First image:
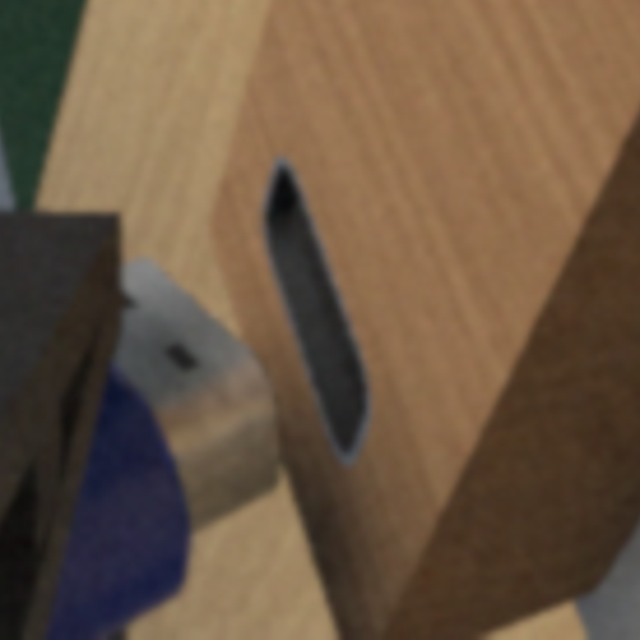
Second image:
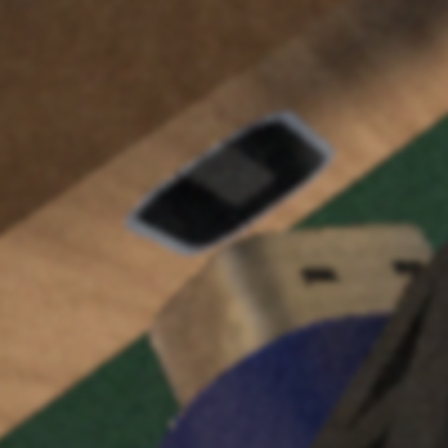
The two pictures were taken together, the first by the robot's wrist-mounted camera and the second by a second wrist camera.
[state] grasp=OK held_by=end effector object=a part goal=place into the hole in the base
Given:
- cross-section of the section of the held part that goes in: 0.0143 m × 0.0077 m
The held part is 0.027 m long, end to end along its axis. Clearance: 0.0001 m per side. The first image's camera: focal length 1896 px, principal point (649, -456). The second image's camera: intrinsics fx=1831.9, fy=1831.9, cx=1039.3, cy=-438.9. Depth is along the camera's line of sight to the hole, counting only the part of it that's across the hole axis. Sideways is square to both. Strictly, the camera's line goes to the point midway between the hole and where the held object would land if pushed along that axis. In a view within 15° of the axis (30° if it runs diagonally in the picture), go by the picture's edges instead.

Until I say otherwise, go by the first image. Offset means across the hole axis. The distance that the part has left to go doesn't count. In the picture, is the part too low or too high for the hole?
It's too low in the picture.
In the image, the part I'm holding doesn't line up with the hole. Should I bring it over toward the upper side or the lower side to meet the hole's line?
upper
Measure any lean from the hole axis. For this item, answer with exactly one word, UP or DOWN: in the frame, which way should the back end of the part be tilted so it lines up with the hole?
UP
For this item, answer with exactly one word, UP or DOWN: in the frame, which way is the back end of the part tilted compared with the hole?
DOWN
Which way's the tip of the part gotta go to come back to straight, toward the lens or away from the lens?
Toward
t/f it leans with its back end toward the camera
true
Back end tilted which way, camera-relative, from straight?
Toward the camera.
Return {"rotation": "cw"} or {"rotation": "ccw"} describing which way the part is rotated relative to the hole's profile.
{"rotation": "ccw"}
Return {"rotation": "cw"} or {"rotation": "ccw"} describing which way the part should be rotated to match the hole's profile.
{"rotation": "cw"}
